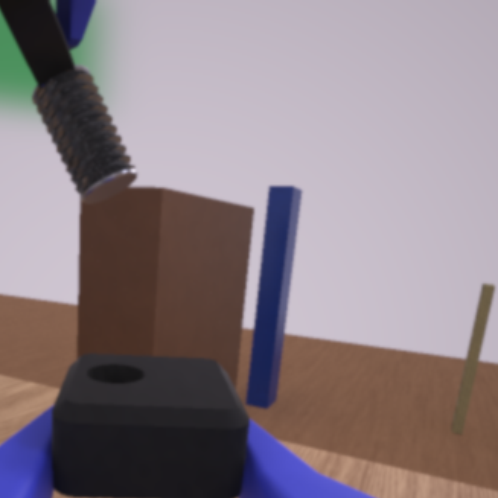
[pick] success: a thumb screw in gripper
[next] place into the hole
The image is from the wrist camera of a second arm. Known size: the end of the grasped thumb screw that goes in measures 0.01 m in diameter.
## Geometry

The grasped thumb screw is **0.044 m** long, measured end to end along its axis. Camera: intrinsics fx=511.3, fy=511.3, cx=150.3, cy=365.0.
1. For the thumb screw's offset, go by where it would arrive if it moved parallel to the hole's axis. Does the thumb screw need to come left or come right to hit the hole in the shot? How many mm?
Right, 1.8 mm

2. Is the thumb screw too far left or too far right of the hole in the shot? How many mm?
Left, 1.8 mm

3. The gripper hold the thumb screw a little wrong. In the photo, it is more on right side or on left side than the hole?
Left side

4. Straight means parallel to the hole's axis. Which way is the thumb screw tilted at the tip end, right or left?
Right

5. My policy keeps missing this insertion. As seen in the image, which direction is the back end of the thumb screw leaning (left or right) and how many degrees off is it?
Left, 28 degrees

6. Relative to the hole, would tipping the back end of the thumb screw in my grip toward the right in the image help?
Yes

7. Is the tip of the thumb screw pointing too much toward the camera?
Yes

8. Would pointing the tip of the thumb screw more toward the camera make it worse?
Yes

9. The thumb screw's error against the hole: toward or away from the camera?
Toward

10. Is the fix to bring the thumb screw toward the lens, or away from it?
Away from the lens, 8.6 mm.
